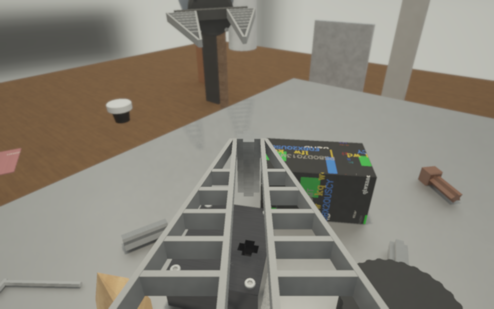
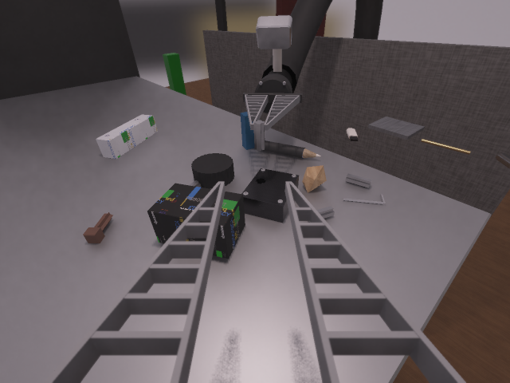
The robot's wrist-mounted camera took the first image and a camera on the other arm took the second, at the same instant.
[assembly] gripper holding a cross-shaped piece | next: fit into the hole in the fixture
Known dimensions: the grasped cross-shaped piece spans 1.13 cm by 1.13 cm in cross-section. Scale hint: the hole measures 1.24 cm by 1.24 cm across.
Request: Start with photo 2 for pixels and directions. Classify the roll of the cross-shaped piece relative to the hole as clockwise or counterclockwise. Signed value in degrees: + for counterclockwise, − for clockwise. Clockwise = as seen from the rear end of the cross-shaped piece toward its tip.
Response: 12
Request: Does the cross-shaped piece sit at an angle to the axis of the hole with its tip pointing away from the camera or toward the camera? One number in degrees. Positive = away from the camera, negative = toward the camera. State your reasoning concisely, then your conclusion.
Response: If it were straight, the cross-shaped piece would be seen about 64° from end-on
It's seen about 64° from end-on
Its rear end leans 64 - 64 = 0°
Answer: 0
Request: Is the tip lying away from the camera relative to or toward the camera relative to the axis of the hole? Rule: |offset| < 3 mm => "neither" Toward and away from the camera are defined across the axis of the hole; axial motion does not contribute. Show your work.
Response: Photo 2: tip at (259, 148), hole at (260, 181)
Photo 1: tip at (248, 189), hole at (248, 247)
Let g be the gap along the axis, d the offset away from photo 2's camera, and s the offset to the right in photo 2
s ≈ -0.3 mm
In photo 2 it looks 37.8 mm out along the axis: 0.83 g + 0.55 d = 37.8
In photo 1 it looks 29.4 mm out along the axis: 0.67 g - 0.73 d - 0.12 s = 29.4
Solving: g = 44.9 mm, d = 1.0 mm
Answer: neither
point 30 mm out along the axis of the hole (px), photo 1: (247, 209)
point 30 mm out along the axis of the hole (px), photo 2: (260, 160)
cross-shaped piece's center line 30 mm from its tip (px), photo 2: (259, 123)
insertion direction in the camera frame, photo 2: [0.03, 0.81, 0.59]
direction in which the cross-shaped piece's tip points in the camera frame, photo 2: [0.04, 0.82, 0.58]
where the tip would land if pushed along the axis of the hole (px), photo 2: (260, 180)
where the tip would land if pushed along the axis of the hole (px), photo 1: (249, 249)
